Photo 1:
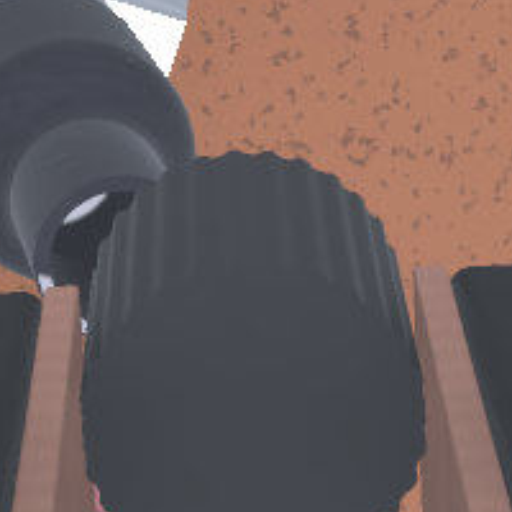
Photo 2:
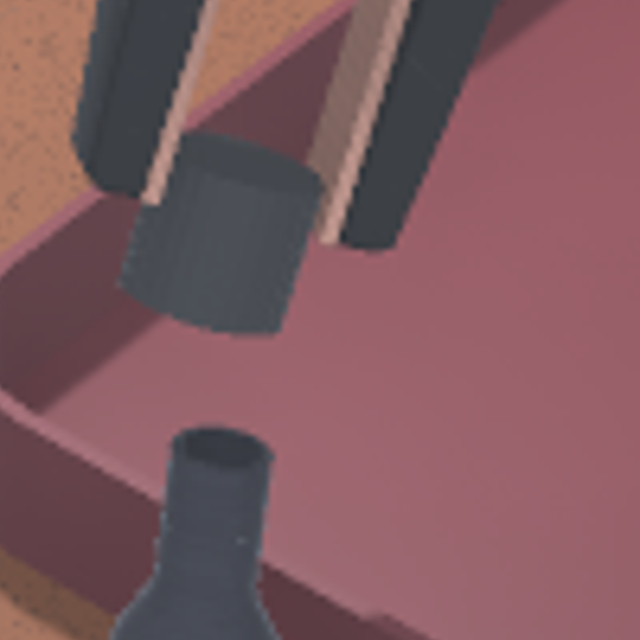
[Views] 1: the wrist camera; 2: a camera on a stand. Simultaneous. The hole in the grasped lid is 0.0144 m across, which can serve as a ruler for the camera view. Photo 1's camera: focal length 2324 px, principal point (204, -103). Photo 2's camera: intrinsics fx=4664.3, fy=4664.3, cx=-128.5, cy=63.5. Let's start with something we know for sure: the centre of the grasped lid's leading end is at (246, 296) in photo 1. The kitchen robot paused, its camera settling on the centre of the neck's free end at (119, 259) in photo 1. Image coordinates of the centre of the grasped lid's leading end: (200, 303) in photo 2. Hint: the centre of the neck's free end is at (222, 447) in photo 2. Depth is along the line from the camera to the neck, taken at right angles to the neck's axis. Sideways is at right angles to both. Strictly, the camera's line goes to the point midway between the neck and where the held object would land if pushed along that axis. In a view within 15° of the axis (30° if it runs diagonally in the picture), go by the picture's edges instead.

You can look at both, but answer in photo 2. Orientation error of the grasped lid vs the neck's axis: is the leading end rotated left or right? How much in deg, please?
left, 9°

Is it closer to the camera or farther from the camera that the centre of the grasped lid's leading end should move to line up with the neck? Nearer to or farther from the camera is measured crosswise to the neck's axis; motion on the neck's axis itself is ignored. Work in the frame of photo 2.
farther

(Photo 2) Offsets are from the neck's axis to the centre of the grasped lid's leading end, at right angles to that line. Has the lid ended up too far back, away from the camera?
No

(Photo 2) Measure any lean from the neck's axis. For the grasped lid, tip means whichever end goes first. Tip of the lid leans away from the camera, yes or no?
No

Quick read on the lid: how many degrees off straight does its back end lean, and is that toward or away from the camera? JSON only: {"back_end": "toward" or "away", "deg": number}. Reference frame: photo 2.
{"back_end": "away", "deg": 7}
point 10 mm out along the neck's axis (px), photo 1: (140, 303)
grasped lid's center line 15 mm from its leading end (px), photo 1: (252, 402)
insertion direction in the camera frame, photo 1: [-0.18, -0.15, 0.97]
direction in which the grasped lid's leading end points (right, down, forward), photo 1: [-0.01, -0.24, 0.97]
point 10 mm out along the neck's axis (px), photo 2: (232, 372)
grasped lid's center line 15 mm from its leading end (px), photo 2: (236, 184)
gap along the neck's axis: 20.1 mm
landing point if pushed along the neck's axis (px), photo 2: (180, 457)
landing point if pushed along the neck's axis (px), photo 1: (191, 209)

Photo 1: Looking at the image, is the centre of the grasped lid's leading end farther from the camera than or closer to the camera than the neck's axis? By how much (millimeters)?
closer, 0.7 mm
